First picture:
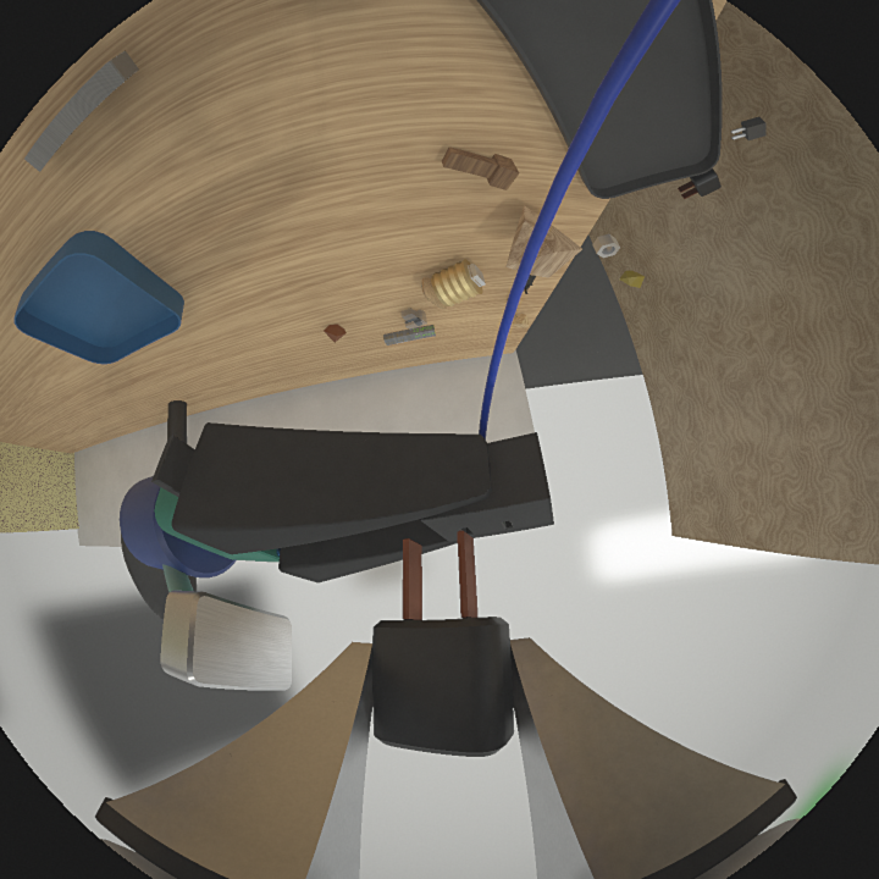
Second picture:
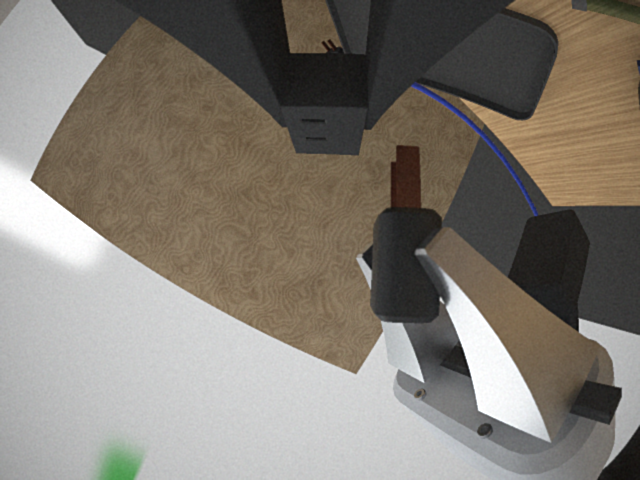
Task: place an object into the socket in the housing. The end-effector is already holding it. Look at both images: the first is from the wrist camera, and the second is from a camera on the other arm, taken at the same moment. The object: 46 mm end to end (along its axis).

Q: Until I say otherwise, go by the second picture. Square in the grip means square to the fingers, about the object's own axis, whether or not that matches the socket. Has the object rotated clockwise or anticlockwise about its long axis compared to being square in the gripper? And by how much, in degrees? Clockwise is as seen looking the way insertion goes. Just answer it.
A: Anticlockwise, 23.6°
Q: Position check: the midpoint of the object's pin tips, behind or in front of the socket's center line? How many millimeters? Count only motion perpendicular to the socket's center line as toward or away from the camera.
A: In front, 4 mm
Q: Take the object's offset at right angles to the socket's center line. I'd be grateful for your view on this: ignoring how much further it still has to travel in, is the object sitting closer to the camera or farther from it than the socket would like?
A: closer
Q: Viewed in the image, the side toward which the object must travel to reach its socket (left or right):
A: Left
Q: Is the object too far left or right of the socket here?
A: right
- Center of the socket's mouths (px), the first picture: (486, 528)
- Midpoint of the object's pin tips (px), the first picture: (438, 537)
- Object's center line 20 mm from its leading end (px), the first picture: (440, 628)
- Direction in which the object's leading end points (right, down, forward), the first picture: [-0.02, -0.83, 0.55]
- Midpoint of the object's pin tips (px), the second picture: (403, 154)
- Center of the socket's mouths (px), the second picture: (314, 130)
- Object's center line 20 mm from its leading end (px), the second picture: (404, 222)
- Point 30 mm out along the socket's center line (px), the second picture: (309, 224)
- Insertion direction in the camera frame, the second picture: [0.05, -0.99, 0.10]
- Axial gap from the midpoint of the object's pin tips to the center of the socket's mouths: 9 mm
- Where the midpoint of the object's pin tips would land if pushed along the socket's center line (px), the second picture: (402, 127)
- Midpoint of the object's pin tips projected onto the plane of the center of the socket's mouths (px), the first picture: (437, 500)
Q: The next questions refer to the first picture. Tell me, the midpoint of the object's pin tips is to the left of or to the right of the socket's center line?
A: Left
